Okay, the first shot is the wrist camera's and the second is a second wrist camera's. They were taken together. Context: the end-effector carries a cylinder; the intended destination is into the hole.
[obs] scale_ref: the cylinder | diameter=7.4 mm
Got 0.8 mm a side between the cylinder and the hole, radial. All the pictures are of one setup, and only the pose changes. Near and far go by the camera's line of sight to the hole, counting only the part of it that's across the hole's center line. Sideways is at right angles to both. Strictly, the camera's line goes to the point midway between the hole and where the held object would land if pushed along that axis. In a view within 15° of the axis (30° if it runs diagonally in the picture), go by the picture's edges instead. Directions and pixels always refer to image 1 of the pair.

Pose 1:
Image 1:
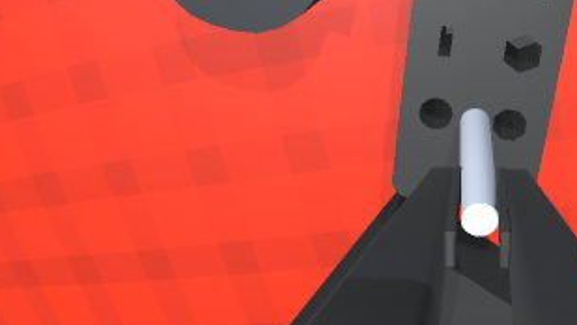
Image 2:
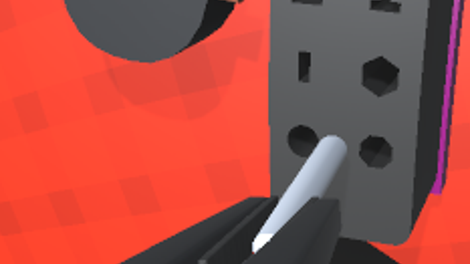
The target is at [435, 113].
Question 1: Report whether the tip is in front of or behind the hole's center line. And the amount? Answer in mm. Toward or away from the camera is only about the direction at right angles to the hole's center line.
3 mm in front

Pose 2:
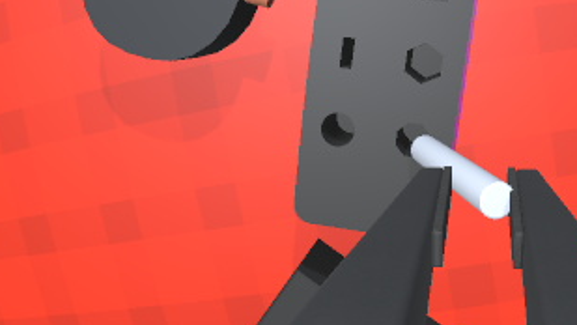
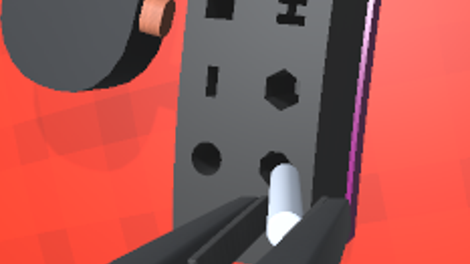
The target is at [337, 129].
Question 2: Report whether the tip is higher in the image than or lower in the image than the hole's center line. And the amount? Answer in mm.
5 mm lower

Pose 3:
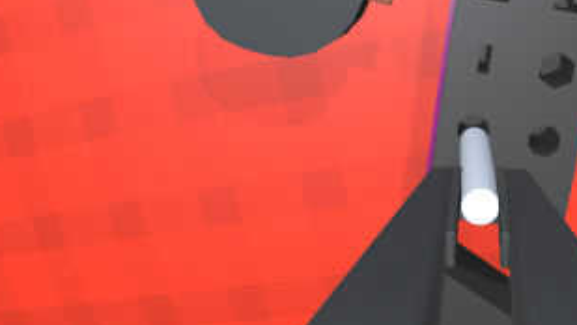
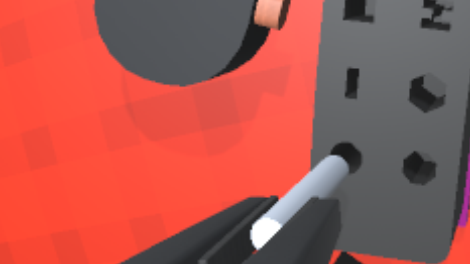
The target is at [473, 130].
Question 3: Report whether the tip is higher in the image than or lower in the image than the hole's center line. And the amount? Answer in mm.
0 mm

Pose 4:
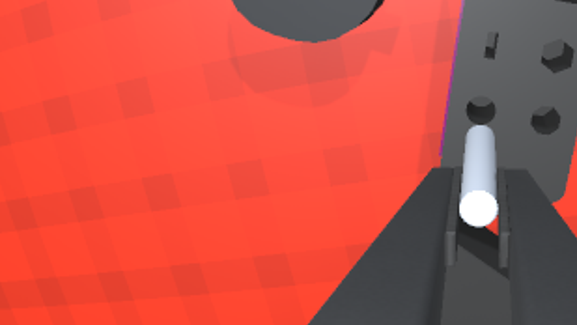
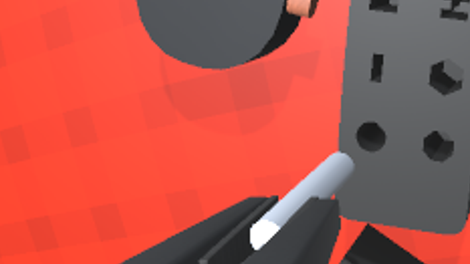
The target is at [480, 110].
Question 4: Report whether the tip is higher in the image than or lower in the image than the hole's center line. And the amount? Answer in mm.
0 mm

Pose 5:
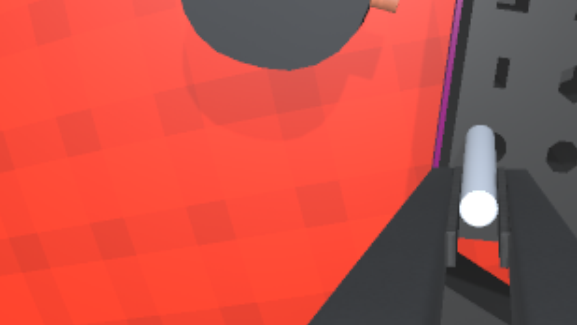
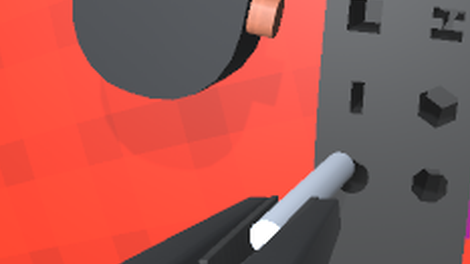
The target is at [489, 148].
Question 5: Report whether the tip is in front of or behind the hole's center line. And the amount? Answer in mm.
3 mm in front

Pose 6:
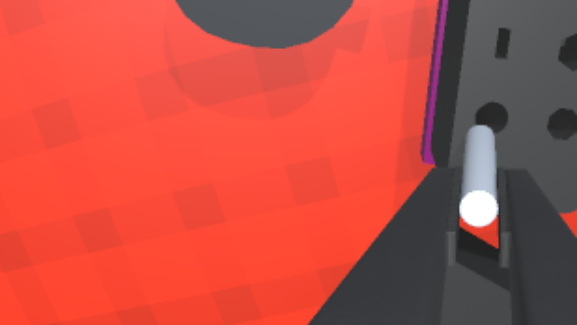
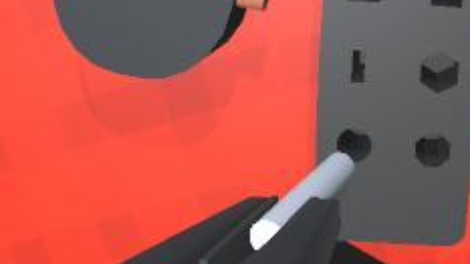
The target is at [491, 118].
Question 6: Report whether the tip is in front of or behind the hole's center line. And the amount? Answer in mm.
2 mm behind
